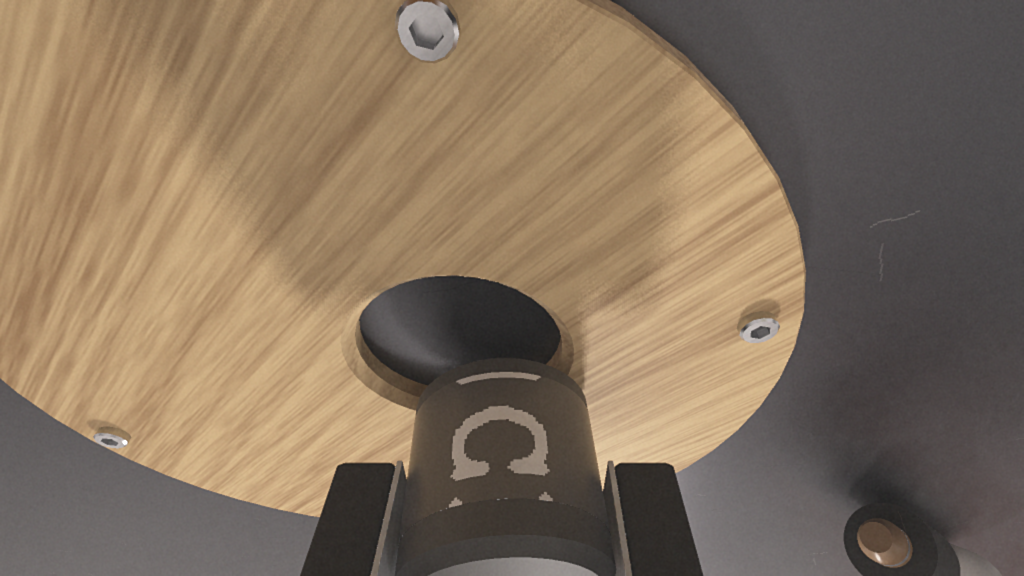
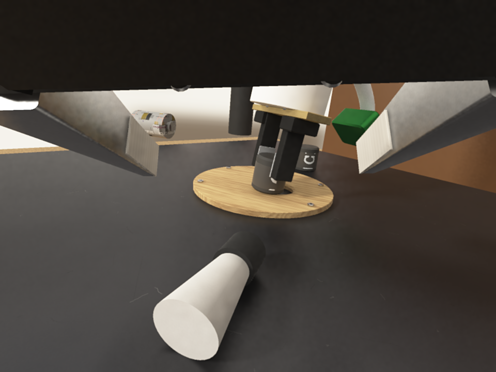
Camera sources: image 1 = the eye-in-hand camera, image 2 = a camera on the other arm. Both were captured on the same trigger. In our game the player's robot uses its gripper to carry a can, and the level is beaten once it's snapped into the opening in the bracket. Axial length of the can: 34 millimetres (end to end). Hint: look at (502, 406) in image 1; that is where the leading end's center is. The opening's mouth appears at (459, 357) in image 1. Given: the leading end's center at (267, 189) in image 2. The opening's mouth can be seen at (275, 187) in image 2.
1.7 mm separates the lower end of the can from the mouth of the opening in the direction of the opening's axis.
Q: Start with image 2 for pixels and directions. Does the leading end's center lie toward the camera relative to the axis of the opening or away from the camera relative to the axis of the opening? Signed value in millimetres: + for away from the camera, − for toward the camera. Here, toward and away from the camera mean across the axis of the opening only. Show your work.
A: Image 2: leading end at (267, 189), opening at (275, 187)
Image 1: leading end at (502, 406), opening at (459, 357)
Let g be the gap along the axis, d the offset away from image 2's camera, and s the offset to the right in image 2
s ≈ -8.5 mm
In image 2 it looks -2.6 mm out along the axis: 0.95 g + 0.31 d = -2.6
In image 1 it looks 9.4 mm across the axis (right is positive): -0.94 d + 0.34 s = 9.4
Solving: g = 1.5 mm, d = -13.1 mm
=> -13.1
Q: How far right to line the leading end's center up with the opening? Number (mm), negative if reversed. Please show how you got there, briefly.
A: Leading end at (267, 189), opening at (275, 187)
Gap along the axis ≈ 1.7 mm
Pushed straight in, it lands at (266, 190)
Its miss has a component of 8.2 px left
Scale that way ≈ 0.97 px/mm
Offset = 8.2 / 0.97 = 8.5 mm
=> 8.5
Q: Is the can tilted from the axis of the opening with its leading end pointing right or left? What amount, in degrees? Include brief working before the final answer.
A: Leading end at (267, 189)
30 mm back along its center line: (273, 160)
If it were straight, that would be at (270, 160)
The difference has a component of 2.9 px right
At about 1.03 px/mm, that's 2.9 / 1.03 = 2.8 mm
Its back end leans asin(2.8 / 30) = 5° that way, so its leading end points left
=> 5° left
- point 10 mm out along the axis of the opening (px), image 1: (454, 406)
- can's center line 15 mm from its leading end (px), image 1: (504, 477)
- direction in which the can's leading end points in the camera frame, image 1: [-0.05, -0.65, 0.76]
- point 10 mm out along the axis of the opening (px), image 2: (276, 178)
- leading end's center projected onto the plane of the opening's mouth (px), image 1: (502, 399)
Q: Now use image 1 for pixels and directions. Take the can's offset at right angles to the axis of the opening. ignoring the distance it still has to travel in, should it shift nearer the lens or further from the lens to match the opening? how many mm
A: nearer the lens, 13.0 mm
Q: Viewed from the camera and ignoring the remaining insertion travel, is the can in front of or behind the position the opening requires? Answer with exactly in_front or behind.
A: behind
